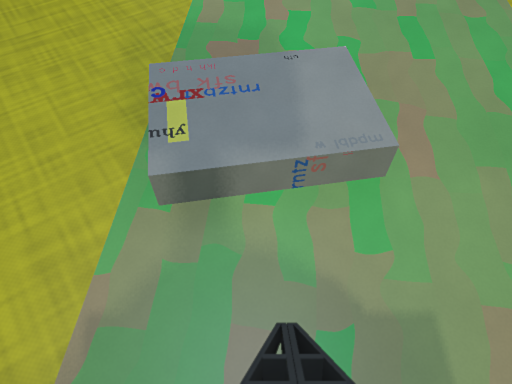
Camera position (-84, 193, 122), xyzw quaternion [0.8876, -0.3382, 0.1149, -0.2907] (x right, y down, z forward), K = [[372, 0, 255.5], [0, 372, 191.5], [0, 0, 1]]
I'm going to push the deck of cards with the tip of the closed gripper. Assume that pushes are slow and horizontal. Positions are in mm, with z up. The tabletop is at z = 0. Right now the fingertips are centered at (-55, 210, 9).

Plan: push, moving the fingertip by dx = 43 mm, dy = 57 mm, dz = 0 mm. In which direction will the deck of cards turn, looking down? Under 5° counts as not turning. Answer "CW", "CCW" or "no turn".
no turn

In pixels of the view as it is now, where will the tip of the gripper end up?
(262, 153)

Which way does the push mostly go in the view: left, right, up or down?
up

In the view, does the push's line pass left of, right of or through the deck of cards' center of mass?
Through it
